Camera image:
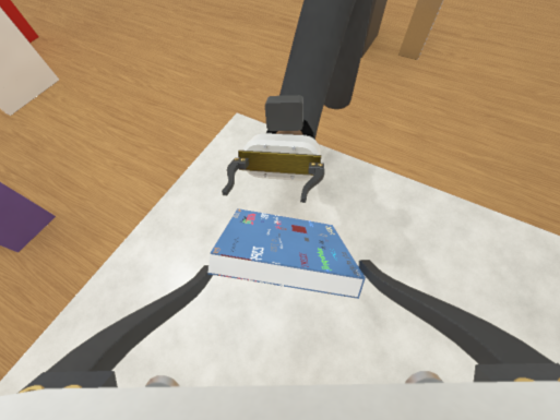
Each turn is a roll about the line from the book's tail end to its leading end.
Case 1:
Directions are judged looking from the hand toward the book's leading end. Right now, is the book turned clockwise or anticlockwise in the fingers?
Clockwise

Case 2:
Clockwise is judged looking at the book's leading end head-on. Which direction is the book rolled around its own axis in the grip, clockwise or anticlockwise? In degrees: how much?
13 degrees anticlockwise

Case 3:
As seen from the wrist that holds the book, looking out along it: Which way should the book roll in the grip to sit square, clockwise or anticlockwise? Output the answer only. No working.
Anticlockwise
